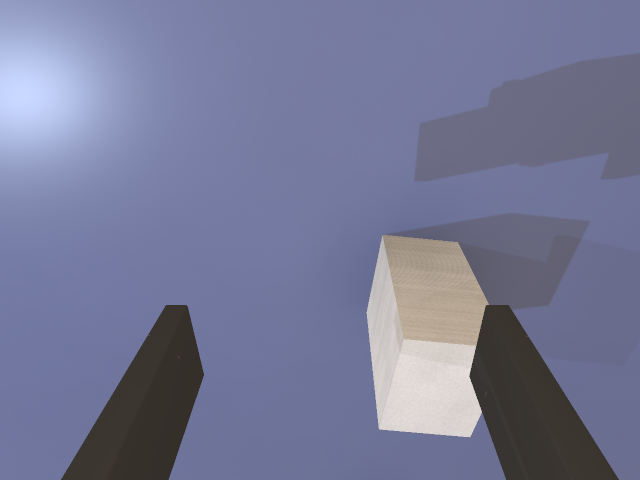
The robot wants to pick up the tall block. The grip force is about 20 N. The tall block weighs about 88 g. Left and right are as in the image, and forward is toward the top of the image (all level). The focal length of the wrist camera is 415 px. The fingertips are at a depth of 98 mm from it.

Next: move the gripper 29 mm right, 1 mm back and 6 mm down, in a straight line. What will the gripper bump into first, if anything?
Nothing
